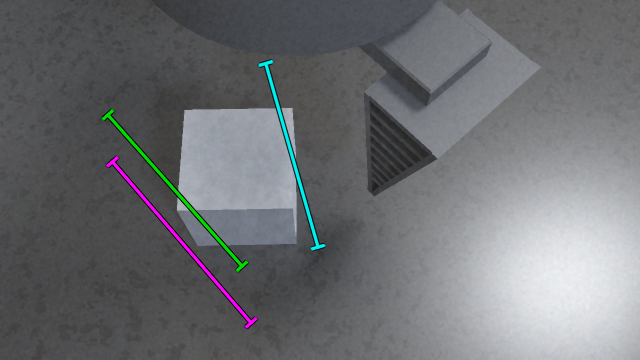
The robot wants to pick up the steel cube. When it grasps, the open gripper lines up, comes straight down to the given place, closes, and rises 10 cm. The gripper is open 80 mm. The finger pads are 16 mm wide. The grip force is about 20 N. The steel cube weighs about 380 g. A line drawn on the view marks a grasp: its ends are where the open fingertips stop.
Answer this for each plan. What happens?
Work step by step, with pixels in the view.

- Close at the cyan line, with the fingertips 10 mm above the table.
Open fingertips: (265, 63) and (318, 247)
Way in: clear.
The fingers overlap it by 27 mm from their tips.
Width at the pads: 36 mm
Once gripped, the pads press on it head-on.
Weight: about 380 g
Center of mass: (243, 179), 17 mm horizontally from the middle of where it's gripped
The pads can hold that.
Answer: It's held firmly, and lifts cleanly.
